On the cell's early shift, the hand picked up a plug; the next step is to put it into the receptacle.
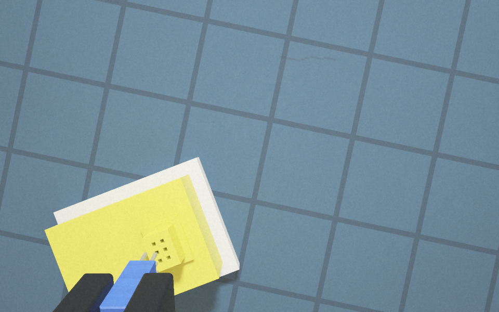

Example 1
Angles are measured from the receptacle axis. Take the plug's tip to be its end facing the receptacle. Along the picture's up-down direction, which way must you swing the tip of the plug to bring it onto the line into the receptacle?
Downward

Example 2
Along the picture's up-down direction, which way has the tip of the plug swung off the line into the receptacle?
Upward

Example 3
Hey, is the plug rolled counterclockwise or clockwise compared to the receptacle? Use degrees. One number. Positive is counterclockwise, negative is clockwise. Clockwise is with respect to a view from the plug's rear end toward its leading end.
-20

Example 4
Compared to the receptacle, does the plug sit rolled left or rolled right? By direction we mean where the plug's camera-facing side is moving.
Right

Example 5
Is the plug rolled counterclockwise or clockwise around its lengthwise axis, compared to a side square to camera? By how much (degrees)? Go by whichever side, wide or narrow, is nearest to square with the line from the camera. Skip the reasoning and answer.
Counterclockwise, 29 degrees

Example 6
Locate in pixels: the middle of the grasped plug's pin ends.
[151, 262]

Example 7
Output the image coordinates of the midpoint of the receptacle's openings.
[161, 251]

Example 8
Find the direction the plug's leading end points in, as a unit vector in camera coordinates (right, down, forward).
[0.01, -0.21, 0.98]

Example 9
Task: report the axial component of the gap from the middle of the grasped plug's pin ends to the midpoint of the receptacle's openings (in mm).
9 mm

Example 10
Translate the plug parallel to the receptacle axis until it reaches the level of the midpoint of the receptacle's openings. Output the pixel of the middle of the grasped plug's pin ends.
[161, 251]

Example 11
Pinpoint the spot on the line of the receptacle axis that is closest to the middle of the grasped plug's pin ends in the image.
[151, 262]
